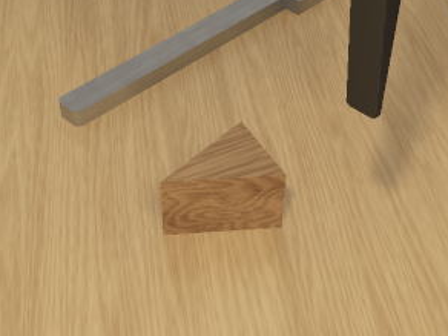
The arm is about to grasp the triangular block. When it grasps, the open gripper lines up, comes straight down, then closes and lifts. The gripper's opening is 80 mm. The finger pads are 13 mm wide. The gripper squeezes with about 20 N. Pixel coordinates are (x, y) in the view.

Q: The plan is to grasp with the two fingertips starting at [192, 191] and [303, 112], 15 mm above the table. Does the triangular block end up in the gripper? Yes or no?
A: No
